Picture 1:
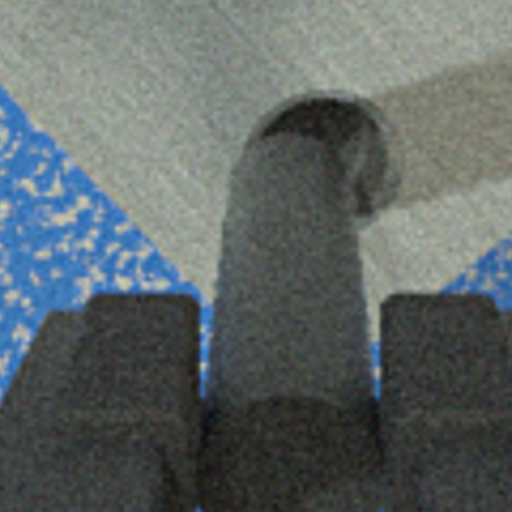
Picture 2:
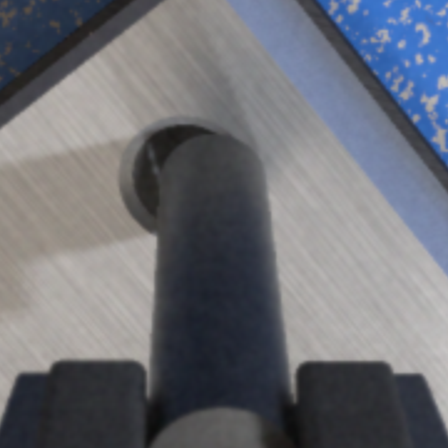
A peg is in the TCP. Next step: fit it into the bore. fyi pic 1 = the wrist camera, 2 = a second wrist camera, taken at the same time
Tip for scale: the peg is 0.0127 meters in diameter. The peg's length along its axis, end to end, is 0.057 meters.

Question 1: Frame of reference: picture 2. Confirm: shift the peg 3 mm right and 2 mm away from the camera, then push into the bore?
Not yet. That move goes the wrong way. Swing the peg's rear end 8 deg left, pivoting on its leading end. Shift the peg 3 mm left and 2 mm away from the camera. Then slide it straight in.
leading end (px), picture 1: [290, 195]
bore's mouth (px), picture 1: [323, 166]
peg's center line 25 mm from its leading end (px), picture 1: [290, 294]
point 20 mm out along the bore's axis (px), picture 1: [355, 252]
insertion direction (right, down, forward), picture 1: [-0.12, -0.28, 0.95]
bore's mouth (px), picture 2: [185, 181]
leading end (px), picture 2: [213, 183]
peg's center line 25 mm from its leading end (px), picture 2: [216, 283]
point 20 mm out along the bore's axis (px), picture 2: [161, 243]
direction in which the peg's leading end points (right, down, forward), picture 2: [0.00, -0.37, 0.93]
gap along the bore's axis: 4 mm
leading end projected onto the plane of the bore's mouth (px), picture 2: [216, 172]
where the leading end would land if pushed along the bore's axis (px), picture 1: [285, 180]
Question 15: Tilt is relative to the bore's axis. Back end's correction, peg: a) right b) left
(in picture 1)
a
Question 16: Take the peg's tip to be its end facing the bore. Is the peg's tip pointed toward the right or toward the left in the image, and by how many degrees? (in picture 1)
Toward the right, 6°
